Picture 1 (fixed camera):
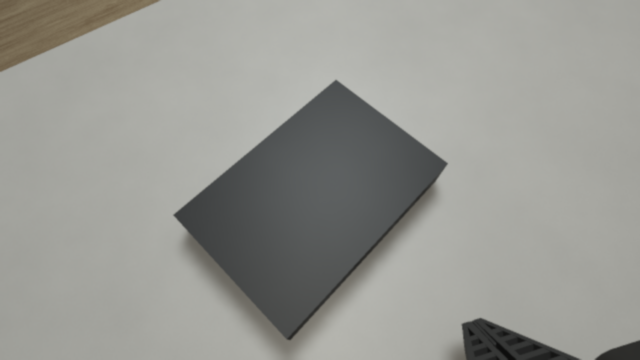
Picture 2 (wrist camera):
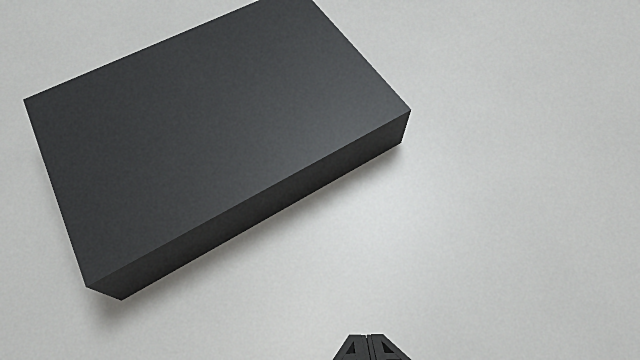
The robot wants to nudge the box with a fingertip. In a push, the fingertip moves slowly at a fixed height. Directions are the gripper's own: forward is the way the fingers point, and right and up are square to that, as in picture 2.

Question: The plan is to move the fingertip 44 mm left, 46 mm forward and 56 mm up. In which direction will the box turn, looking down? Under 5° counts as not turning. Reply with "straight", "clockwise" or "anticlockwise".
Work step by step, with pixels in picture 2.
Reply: The push goes from [366, 356] to [227, 132].
In picture 2, it goes mostly up.
The center of mass is at [220, 122]. Projected to the push's height, it's at [217, 115].
The push's line passes through the center of mass.
Pushing up, through the center of mass, slides it with almost no turn.
Answer: straight
